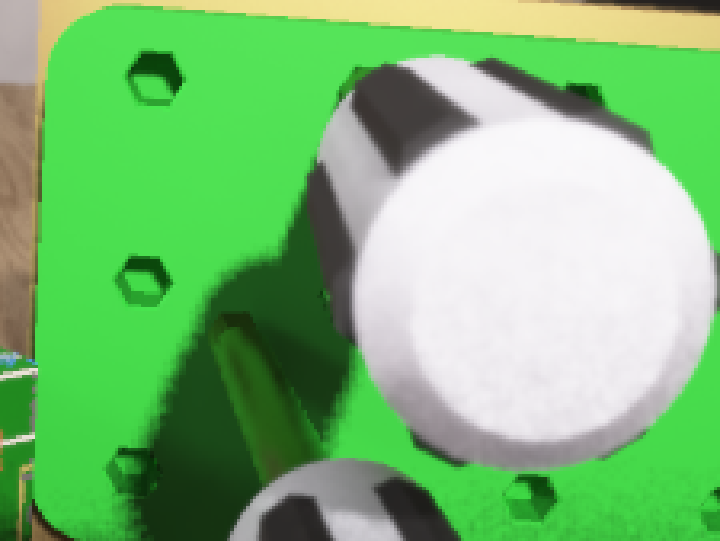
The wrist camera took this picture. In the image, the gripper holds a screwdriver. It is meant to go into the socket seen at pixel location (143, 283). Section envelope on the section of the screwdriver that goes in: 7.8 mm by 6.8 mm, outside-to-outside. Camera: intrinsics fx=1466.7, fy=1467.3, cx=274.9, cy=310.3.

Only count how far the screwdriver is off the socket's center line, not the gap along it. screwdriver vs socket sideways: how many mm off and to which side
12.8 mm, right
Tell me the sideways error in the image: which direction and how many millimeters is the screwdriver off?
Right, 12.8 mm
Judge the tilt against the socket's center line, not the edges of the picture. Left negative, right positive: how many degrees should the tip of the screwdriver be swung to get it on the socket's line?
7°
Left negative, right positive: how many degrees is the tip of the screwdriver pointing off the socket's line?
-7°
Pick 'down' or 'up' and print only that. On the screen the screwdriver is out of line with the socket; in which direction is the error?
down
